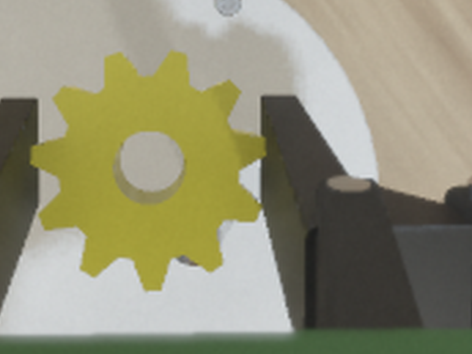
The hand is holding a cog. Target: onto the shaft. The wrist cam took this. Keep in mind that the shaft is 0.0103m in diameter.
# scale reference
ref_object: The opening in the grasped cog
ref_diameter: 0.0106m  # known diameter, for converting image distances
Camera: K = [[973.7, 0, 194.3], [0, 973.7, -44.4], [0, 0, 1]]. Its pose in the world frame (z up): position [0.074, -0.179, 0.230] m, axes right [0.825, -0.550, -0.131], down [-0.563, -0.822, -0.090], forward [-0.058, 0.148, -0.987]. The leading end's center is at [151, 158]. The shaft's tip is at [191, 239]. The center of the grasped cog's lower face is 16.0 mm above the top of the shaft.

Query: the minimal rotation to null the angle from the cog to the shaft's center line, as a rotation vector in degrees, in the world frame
[-2, -9, 0]

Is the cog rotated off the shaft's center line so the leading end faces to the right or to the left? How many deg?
Left, 9 deg

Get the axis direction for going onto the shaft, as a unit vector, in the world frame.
[0.00, 0.00, -1.00]

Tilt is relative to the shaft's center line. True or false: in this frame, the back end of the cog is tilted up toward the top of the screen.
True

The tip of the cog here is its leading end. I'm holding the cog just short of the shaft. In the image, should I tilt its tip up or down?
Up

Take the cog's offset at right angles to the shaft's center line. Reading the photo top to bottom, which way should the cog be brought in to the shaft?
Toward the bottom

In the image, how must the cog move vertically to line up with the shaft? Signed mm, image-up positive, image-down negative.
-16.1 mm

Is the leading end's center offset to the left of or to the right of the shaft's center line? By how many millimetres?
Left, 4.5 mm

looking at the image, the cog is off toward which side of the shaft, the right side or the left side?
the left side

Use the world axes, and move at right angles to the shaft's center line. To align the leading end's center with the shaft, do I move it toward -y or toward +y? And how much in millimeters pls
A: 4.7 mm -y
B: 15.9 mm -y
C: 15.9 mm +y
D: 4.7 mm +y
B

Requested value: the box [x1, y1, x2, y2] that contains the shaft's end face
[174, 221, 209, 257]

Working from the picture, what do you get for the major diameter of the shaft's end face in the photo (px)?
36 px

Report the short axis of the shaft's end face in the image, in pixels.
34 px

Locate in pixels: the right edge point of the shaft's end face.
[209, 239]

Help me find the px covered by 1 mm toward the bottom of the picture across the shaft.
5.7

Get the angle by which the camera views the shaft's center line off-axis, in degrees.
13 deg

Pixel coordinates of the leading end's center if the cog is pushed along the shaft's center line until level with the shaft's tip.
[167, 148]

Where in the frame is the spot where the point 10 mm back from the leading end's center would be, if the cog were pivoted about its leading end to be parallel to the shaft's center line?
[140, 166]
